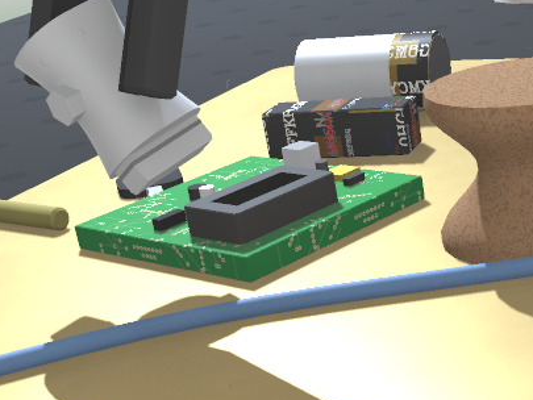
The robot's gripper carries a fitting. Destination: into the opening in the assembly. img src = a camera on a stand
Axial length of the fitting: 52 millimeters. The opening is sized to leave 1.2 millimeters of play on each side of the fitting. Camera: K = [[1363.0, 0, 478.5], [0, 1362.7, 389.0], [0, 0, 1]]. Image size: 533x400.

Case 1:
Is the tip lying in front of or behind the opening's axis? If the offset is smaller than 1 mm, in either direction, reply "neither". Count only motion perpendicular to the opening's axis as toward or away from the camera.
in front
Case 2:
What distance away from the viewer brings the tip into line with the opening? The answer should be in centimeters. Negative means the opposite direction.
+1.9
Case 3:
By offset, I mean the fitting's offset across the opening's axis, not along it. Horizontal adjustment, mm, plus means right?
25 mm
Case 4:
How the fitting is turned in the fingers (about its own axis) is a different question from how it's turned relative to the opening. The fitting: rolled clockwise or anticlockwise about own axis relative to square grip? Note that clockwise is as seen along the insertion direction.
anticlockwise
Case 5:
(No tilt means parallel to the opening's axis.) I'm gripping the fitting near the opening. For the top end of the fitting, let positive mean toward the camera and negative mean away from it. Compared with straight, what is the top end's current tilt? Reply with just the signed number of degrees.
-21
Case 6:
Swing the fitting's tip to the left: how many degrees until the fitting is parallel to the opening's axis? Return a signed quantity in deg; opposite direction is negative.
+28
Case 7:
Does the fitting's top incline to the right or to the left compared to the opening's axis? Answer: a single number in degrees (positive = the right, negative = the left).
-28
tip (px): [175, 166]
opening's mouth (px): [259, 188]
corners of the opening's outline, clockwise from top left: [209, 201], [280, 172], [308, 175], [237, 205]
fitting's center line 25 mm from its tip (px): [121, 101]
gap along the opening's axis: 1.7 cm
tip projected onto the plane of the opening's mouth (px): [186, 218]
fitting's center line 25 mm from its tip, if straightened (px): [157, 85]
